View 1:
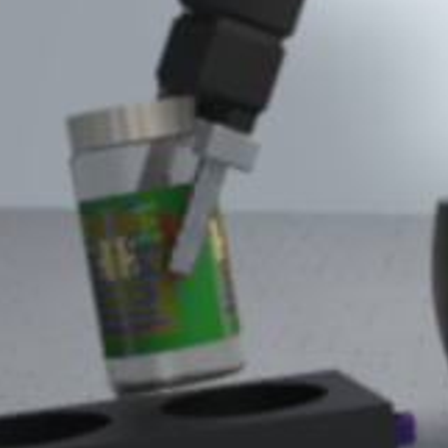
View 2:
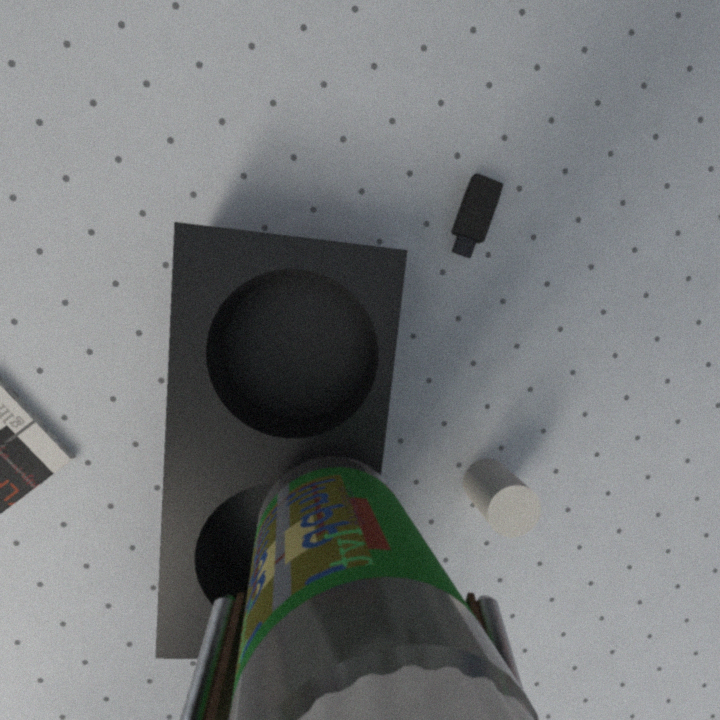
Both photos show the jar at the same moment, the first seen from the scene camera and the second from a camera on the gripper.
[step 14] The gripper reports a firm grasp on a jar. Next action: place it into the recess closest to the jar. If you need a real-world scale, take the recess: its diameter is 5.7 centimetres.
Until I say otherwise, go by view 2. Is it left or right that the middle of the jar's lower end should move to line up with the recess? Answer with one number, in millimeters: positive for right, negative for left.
-17.0

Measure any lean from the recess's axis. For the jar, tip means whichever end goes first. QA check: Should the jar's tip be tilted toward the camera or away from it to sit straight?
The tip should be tilted 4° toward the camera.

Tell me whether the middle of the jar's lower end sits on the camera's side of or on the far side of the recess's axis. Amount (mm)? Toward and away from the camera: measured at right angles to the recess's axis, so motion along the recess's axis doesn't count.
camera's side, 18.2 mm

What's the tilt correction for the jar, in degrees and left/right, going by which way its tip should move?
5° right
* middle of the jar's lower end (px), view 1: x=179, y=380
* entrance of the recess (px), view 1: x=243, y=399
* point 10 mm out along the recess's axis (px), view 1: x=240, y=370
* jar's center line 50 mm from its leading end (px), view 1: x=153, y=236
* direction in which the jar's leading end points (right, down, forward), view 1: [0.17, 0.99, 0.02]
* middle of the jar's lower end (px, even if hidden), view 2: x=329, y=522
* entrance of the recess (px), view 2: x=276, y=558
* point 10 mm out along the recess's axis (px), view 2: x=273, y=578
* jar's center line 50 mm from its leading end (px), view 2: x=354, y=636
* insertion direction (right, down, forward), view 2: [-0.09, -0.13, 0.99]
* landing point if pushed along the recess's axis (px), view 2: x=328, y=513
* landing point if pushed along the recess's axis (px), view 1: x=181, y=398
